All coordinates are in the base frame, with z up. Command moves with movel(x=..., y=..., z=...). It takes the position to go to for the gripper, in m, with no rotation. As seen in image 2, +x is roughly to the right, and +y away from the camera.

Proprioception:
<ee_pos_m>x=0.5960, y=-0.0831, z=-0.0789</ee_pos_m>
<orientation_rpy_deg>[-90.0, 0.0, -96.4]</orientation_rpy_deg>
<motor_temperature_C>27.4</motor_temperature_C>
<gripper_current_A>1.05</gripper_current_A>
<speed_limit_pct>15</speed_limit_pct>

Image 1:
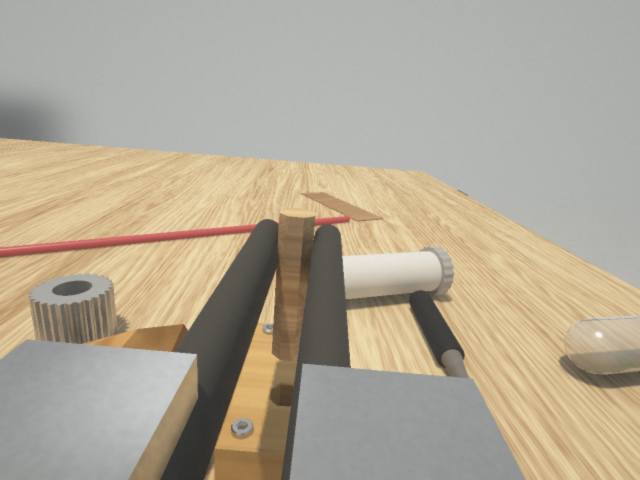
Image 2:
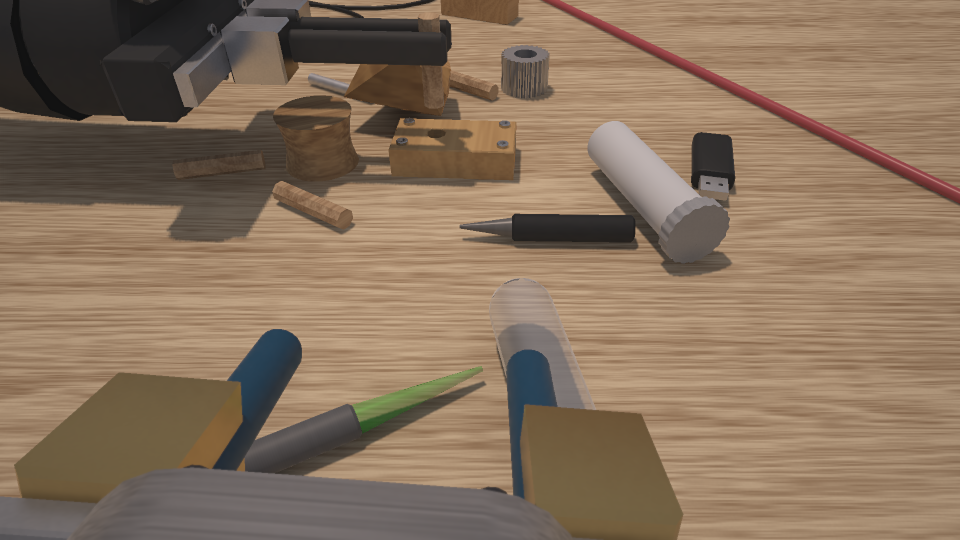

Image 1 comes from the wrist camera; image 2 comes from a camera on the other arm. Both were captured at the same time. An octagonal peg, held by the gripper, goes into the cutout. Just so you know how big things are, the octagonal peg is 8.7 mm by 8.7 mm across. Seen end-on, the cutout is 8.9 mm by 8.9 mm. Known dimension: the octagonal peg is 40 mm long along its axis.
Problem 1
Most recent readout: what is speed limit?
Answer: 15%

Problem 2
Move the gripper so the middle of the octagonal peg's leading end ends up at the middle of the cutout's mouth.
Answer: movel(x=0.5960, y=-0.0831, z=-0.0935)
